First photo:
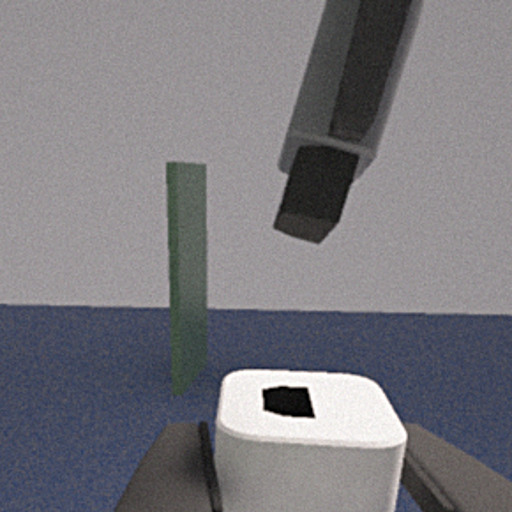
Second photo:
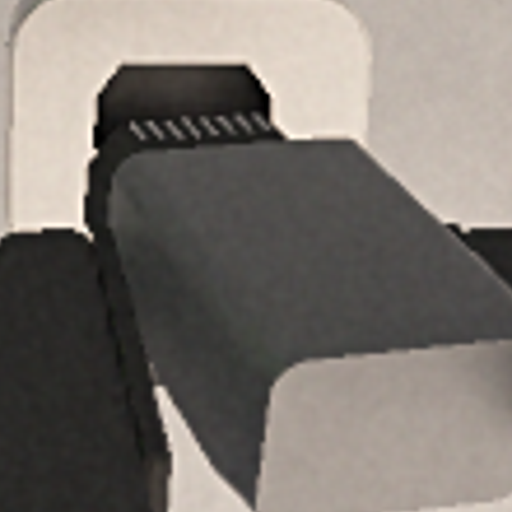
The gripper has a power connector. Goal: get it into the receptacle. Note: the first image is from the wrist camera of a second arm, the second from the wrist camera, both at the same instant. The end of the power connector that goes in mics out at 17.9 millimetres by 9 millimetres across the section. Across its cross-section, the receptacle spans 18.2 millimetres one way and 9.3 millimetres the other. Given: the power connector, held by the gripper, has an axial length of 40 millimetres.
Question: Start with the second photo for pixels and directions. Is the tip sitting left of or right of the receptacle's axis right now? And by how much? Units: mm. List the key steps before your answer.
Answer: Tip at (186, 165), receptacle at (183, 107)
Gap along the axis ≈ 30.9 mm
Pushed straight in, it lands at (158, 104)
Its miss has a component of 24.6 px left
Scale that way ≈ 9.73 px/mm
Offset = 24.6 / 9.73 = 2.5 mm
Answer: 2.5 mm left

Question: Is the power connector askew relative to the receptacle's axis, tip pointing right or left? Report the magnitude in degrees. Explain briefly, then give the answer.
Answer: Tip at (186, 165)
30 mm back along its center line: (335, 348)
If it were straight, that would be at (227, 255)
The difference has a component of 118.4 px right
At about 14.82 px/mm, that's 118.4 / 14.82 = 8.0 mm
Its tail end leans asin(8.0 / 30) = 15° that way, so its tip points left
Answer: 15 degrees left

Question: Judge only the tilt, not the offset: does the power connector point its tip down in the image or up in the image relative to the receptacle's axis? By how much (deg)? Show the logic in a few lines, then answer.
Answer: Tip at (186, 165)
30 mm back along its center line: (335, 348)
If it were straight, that would be at (227, 255)
The difference has a component of 99.1 px down in the image
At about 14.05 px/mm, that's 99.1 / 14.05 = 7.1 mm
Its tail end leans asin(7.1 / 30) = 14° that way, so its tip points up in the image
Answer: 14 degrees up

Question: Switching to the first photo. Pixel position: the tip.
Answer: (301, 228)

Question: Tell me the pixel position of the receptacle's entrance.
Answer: (287, 400)

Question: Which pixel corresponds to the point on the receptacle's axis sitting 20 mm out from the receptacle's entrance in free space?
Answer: (296, 292)

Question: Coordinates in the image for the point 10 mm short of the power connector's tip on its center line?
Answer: (320, 167)

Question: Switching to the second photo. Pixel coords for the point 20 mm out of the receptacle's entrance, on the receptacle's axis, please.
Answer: (202, 143)

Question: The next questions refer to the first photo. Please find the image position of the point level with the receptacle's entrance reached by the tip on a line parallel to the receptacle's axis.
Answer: (286, 404)

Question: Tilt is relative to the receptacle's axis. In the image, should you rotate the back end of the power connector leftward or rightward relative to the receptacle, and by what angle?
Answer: Leftward, 12°

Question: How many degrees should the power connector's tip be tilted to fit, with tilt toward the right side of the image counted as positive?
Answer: 12°

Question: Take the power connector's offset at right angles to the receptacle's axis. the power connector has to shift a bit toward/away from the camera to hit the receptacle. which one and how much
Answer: away, 2.5 mm

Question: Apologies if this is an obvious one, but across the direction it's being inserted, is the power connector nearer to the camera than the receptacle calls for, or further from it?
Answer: nearer
